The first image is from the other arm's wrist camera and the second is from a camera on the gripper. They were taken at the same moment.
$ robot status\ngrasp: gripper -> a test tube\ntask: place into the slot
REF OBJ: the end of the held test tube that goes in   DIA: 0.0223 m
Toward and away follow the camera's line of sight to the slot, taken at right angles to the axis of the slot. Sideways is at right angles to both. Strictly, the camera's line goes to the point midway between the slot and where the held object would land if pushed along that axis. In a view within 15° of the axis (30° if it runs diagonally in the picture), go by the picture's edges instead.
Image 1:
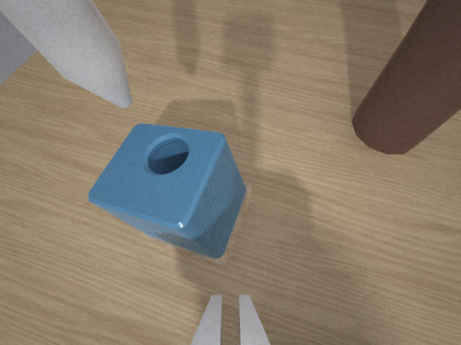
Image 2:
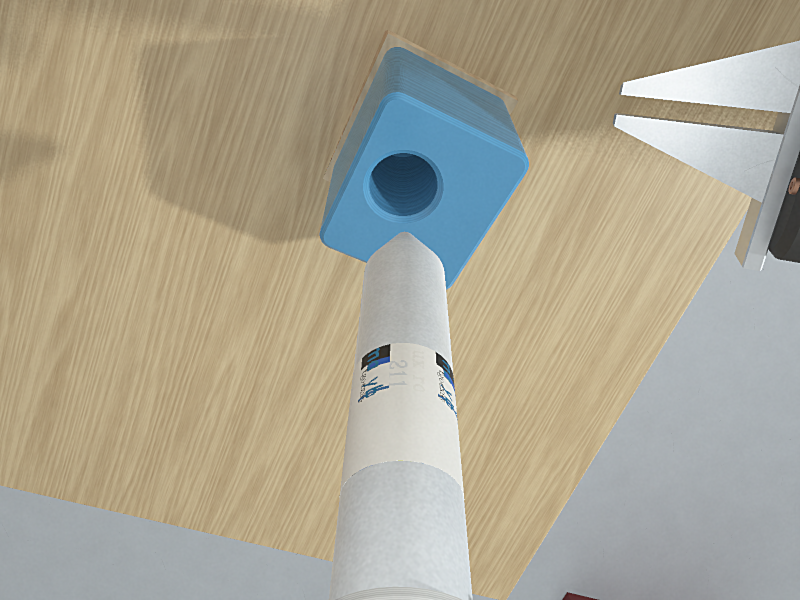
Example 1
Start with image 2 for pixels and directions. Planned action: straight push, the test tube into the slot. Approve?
Yes. It's lined up and straight, so guide it straight in.
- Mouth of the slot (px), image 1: x=166, y=153
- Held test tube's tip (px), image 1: x=126, y=103
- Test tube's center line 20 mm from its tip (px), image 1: x=91, y=59
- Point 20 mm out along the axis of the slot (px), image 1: x=146, y=128
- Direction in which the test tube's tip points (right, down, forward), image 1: [0.25, 0.53, 0.81]
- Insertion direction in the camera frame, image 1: [0.25, 0.52, 0.82]
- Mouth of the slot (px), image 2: x=403, y=188
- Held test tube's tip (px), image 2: x=404, y=239
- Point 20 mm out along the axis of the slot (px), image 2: x=403, y=215
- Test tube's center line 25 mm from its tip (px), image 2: x=404, y=286
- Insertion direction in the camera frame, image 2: [0.00, -0.59, 0.81]
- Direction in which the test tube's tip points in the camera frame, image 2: [0.01, -0.59, 0.81]
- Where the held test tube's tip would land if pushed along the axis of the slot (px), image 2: x=404, y=188
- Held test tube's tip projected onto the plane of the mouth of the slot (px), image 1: x=166, y=153
